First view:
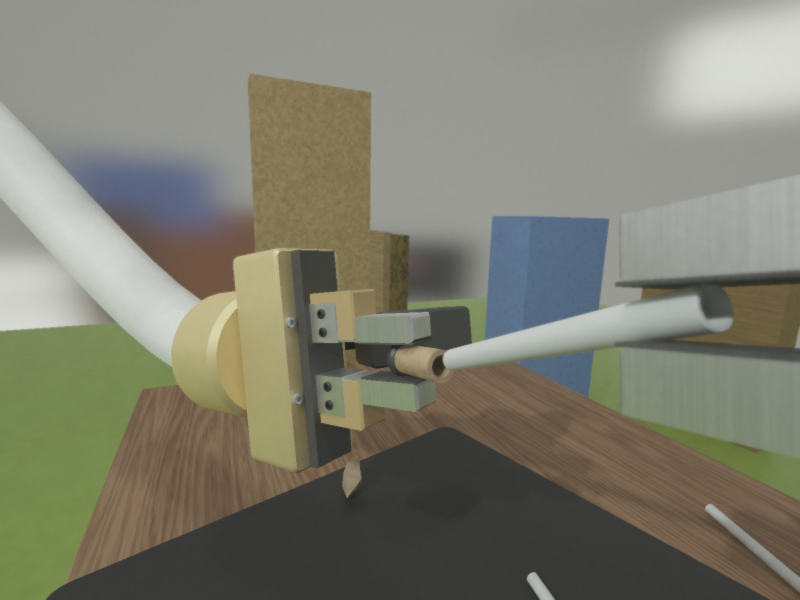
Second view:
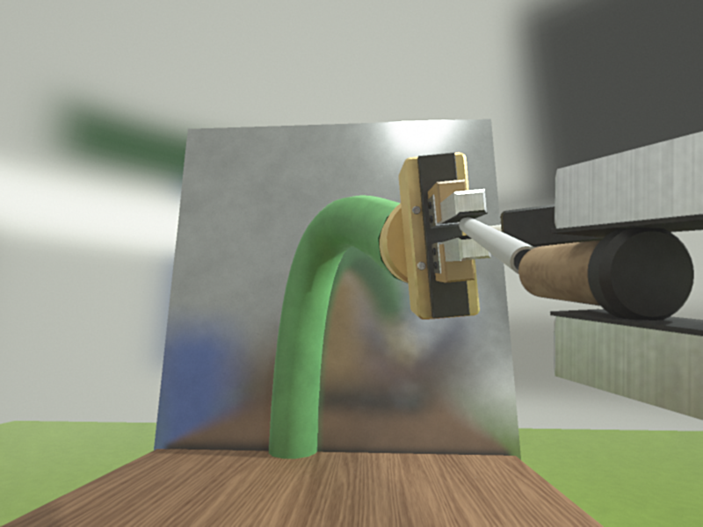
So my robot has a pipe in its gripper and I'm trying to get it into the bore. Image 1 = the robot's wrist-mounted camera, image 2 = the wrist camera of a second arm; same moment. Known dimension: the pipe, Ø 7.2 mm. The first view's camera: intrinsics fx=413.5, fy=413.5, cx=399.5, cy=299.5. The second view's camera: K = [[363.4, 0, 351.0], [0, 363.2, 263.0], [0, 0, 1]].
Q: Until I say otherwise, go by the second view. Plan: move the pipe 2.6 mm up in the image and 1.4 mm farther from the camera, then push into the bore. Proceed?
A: Not yet. That move goes the wrong way. Swing the pipe's back end 12° down in the image and 10° closer to the camera, pivoting on its leading end. Shift the pipe 2.6 mm down in the image and 1.4 mm farther from the camera. Then slide it straight in.

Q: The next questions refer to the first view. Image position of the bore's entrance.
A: (441, 366)

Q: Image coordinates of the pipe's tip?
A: (453, 359)

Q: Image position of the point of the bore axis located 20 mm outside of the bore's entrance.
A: (479, 374)

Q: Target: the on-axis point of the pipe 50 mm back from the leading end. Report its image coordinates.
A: (546, 340)

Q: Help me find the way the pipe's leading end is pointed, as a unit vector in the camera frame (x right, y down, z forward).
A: [-0.30, 0.22, 0.93]

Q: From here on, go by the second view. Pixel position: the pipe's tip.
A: (526, 260)

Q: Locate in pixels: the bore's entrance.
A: (543, 272)

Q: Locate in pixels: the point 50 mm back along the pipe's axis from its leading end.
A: (483, 234)

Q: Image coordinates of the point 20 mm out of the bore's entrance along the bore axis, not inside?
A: (504, 271)

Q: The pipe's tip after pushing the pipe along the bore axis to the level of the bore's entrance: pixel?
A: (537, 260)

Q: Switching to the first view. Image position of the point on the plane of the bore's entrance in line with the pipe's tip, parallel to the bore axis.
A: (444, 358)
